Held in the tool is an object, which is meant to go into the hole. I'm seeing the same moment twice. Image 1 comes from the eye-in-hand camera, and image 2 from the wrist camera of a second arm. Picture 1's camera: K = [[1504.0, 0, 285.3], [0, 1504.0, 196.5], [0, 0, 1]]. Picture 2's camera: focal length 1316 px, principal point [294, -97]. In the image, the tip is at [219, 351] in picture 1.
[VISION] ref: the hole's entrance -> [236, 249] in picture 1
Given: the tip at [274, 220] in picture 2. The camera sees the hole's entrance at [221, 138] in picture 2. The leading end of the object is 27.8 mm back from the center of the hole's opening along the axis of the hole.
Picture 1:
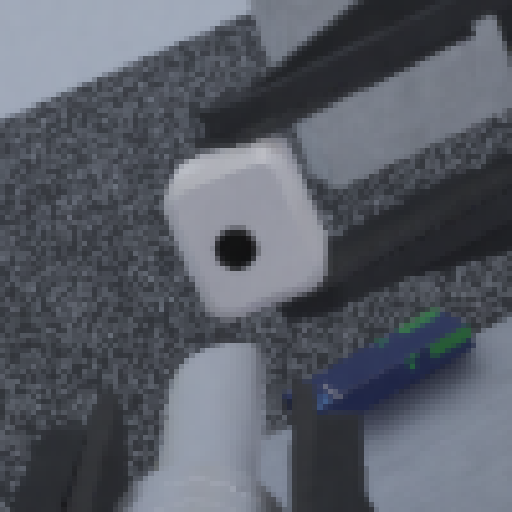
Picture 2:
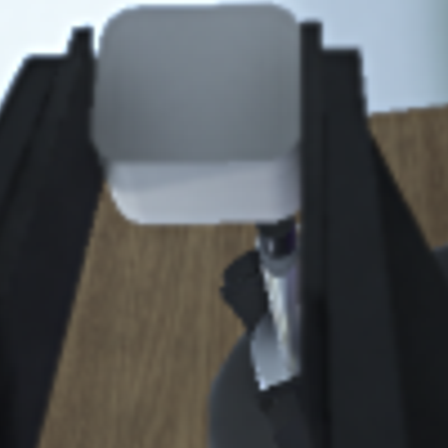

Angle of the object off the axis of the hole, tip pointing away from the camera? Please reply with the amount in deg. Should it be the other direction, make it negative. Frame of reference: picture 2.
1.7
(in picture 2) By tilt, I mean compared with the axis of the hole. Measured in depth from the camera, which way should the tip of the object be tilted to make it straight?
Toward the camera
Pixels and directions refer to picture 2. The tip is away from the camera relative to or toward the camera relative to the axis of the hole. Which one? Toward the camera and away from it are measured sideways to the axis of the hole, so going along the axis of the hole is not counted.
Away
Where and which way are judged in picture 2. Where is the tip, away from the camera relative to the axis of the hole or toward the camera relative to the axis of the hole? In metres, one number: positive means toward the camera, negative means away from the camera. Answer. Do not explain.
-0.0013
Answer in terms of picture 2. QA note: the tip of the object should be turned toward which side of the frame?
Right
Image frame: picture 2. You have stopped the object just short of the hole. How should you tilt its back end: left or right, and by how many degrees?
Left, 1.7°
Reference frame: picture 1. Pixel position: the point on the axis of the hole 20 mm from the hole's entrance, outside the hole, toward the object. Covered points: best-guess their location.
[225, 289]
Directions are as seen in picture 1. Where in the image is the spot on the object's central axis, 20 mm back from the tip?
[212, 418]
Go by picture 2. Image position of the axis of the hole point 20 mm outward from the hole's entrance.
[234, 212]
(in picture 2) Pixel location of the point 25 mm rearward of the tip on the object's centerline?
[288, 292]
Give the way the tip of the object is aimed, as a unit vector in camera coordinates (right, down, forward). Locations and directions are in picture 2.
[-0.06, -0.59, -0.81]
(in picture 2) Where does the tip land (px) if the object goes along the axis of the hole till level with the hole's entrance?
[264, 120]
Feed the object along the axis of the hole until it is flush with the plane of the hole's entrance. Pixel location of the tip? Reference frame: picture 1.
[234, 286]
